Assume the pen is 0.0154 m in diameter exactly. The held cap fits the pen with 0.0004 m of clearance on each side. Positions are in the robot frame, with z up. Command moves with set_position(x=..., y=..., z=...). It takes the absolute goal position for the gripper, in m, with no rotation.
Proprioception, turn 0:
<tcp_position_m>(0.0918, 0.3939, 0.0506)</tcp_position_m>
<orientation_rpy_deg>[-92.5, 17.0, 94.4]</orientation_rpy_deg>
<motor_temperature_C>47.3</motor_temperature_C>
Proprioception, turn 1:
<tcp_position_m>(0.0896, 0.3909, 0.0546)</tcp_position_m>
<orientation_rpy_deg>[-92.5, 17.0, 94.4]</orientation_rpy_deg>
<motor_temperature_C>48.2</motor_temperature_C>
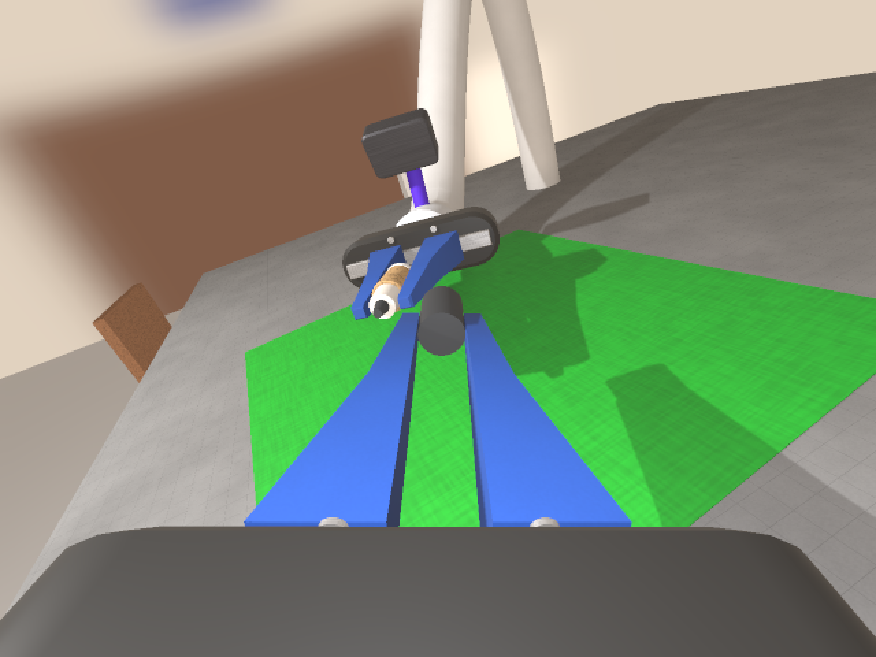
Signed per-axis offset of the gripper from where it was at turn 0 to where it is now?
(-0.0022, -0.0030, 0.0040)
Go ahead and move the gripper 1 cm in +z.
set_position(x=0.0896, y=0.3909, z=0.0646)
